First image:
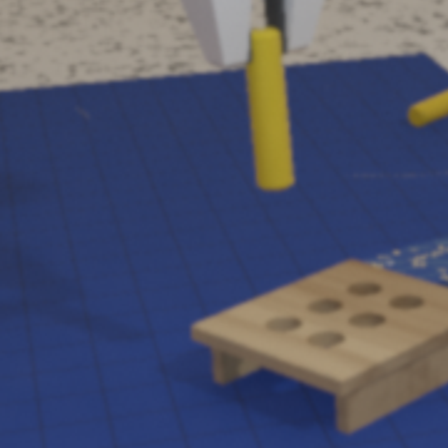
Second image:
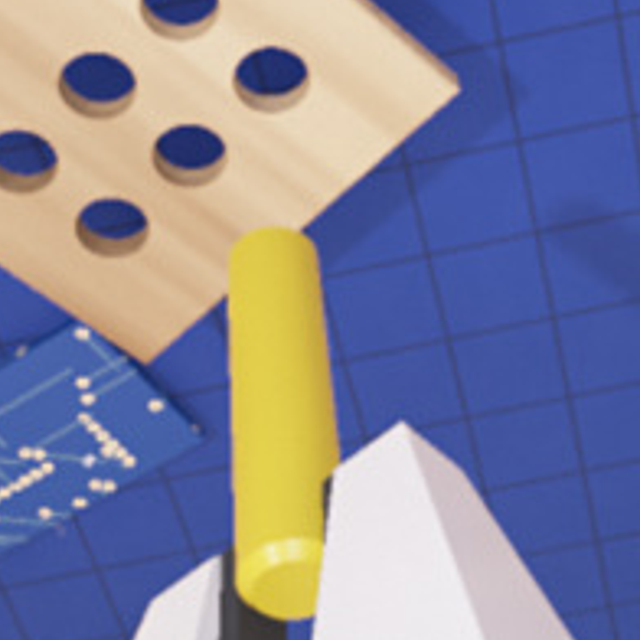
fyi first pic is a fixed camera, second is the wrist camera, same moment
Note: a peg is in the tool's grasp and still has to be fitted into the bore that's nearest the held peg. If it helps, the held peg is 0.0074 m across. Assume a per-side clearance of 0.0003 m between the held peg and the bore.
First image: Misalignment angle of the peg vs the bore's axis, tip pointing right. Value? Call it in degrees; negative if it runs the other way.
2.2
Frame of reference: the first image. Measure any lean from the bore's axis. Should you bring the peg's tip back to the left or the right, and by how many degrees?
The left, 2.2°
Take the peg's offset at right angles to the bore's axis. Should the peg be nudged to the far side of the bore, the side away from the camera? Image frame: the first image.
Yes
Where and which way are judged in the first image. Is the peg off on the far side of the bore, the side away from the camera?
No
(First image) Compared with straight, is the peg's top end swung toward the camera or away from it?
The top end is swung away from the camera.
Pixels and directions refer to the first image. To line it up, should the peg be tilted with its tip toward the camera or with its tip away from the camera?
Tilt it 3.1° with its tip away from the camera.
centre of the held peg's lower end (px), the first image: (275, 187)
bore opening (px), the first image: (283, 324)
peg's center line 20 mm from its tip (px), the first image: (266, 91)
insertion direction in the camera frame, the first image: [0.02, 0.95, 0.32]
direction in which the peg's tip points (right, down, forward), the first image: [0.07, 0.96, 0.27]
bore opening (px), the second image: (271, 80)
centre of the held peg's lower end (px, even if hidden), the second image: (272, 254)
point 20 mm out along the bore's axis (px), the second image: (272, 191)
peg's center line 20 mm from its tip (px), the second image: (285, 438)
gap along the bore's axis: 31.0 mm
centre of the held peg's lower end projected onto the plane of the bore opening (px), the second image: (271, 69)
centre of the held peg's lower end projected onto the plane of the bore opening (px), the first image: (283, 326)
